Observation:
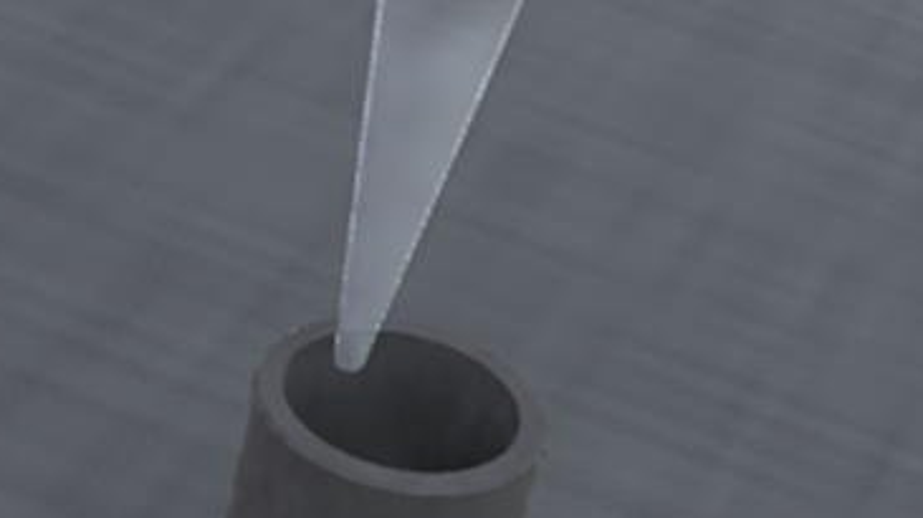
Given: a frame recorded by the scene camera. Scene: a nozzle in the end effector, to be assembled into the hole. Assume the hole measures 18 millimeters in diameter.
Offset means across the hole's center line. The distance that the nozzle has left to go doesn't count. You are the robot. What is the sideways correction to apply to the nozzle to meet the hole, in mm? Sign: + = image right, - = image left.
+4 mm

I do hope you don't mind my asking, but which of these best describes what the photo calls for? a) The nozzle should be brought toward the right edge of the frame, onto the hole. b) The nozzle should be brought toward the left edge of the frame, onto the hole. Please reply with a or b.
a

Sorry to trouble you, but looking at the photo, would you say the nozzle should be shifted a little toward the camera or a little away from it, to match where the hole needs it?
away

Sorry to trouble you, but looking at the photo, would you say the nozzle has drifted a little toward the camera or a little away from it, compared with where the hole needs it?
toward

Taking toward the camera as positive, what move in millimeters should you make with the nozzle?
-1 mm

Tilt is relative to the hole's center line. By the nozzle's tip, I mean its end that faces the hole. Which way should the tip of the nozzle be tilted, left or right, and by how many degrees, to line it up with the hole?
Right, 2.7 degrees

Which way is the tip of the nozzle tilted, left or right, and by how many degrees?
Left, 2.7 degrees

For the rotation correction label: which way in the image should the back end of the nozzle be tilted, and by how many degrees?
Left, 2.7°
